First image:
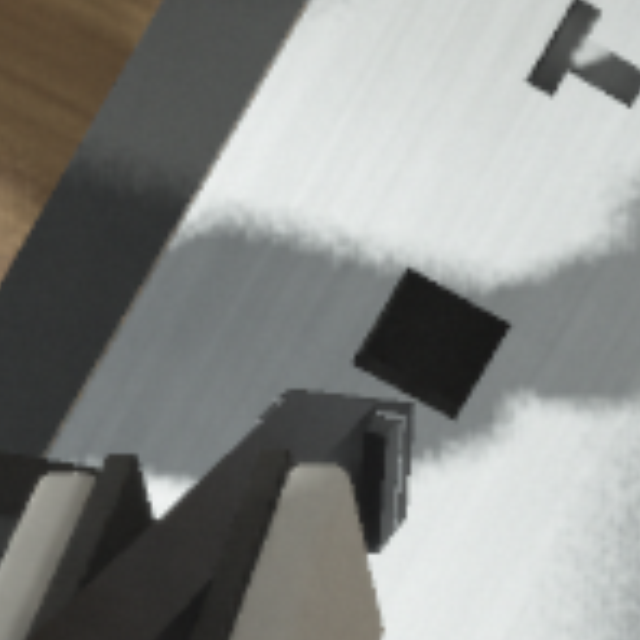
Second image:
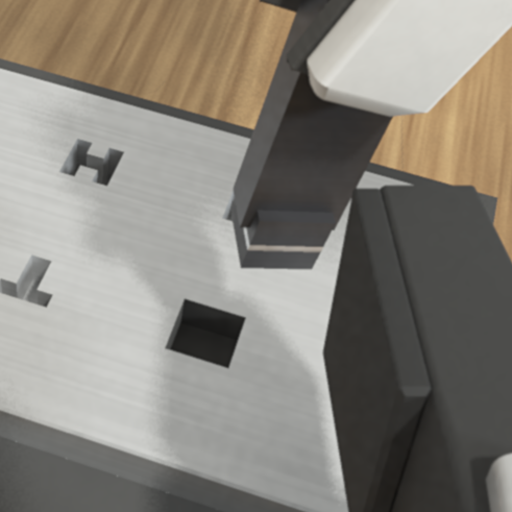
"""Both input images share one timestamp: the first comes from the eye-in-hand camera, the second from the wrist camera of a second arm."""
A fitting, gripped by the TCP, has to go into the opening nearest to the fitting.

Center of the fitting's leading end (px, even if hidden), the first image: (349, 452)
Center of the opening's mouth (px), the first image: (431, 344)
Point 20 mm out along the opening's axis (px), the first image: (385, 386)
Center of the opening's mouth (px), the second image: (206, 332)
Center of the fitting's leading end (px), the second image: (269, 240)
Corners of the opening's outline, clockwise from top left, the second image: (184, 298), (246, 317), (228, 368), (164, 348)
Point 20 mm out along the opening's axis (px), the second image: (225, 233)
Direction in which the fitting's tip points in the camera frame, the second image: [-0.16, 0.56, 0.81]
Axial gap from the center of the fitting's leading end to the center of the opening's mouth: 20.7 mm
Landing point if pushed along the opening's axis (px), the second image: (243, 343)
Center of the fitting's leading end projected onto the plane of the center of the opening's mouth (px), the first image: (400, 401)
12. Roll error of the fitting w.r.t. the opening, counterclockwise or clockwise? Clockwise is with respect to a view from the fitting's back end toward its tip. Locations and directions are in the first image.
Counterclockwise
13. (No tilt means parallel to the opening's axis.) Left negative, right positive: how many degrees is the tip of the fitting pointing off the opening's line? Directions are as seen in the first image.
4°
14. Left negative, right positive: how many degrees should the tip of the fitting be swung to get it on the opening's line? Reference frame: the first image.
-4°
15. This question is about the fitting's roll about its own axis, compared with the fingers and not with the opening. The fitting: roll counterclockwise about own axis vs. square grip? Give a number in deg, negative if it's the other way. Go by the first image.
-9
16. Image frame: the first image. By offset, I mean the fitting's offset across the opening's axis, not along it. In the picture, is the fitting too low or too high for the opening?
It's too low in the picture.
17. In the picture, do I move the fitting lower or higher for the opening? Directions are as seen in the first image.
Move it higher in the picture.
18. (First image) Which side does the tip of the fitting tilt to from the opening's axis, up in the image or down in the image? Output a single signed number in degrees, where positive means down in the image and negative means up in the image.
-5
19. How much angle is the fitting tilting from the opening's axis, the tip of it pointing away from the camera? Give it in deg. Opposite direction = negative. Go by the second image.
1
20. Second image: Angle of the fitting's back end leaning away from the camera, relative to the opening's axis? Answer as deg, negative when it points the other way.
-1
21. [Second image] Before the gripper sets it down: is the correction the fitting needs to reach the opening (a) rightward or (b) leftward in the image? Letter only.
b
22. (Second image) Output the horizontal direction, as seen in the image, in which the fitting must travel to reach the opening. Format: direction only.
left
